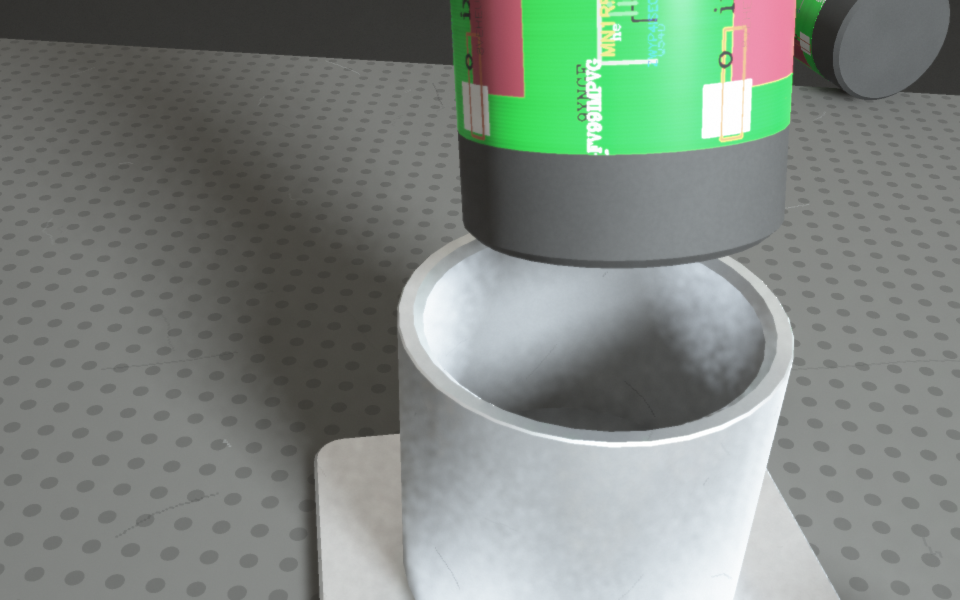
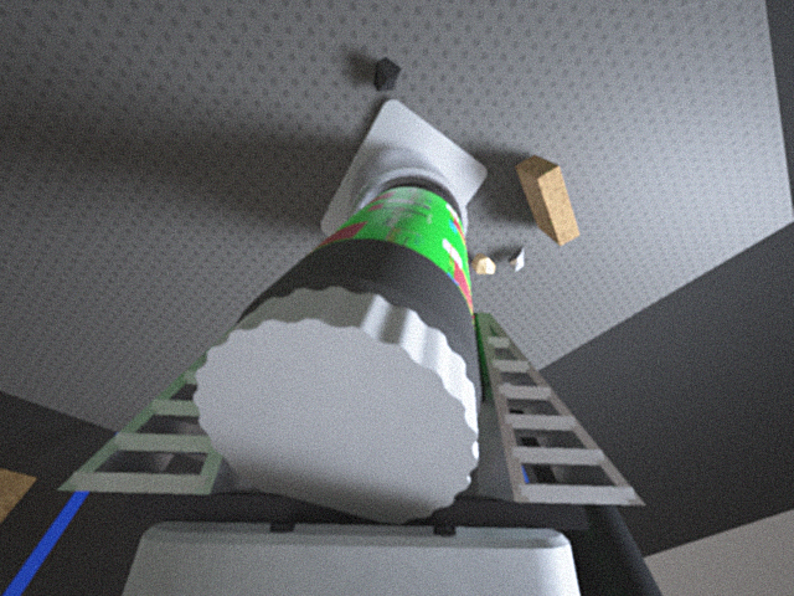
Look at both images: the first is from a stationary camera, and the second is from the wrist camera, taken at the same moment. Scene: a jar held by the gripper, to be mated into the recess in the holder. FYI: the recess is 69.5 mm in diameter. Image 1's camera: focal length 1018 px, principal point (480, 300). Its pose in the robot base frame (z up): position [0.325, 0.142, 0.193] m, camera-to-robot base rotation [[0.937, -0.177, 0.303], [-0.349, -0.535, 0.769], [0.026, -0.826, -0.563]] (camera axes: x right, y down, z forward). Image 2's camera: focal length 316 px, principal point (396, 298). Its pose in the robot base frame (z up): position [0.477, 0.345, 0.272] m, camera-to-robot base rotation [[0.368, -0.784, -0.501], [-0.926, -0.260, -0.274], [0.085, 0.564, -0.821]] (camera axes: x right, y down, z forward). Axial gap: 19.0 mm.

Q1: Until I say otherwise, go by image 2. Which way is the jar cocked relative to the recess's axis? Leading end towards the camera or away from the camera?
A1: away
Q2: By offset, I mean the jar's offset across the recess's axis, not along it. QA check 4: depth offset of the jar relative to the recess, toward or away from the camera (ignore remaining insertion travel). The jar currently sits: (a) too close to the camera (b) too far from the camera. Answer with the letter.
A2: a
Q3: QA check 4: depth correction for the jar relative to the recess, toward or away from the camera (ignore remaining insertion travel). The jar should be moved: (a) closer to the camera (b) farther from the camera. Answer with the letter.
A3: b
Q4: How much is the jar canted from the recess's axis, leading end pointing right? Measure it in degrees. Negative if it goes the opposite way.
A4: 11
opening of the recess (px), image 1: (593, 311)
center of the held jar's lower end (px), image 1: (620, 223)
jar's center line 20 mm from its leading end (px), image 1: (619, 121)
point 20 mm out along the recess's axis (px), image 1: (602, 226)
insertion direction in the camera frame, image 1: [-0.03, 0.83, 0.56]
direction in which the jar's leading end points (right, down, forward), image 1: [0.05, 0.94, 0.33]
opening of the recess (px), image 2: (407, 231)
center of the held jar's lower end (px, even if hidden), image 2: (411, 235)
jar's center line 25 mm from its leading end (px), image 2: (406, 248)
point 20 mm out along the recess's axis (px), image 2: (411, 243)
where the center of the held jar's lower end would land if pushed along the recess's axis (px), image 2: (408, 223)
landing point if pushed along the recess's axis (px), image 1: (610, 302)
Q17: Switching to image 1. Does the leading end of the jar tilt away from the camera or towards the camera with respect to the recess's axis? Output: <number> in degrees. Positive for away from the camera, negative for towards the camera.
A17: -14
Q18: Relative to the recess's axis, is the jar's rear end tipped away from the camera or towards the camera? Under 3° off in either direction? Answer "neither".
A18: away
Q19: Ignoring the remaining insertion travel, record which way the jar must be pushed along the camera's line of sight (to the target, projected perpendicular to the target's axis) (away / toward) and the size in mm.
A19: Toward, 3.8 mm
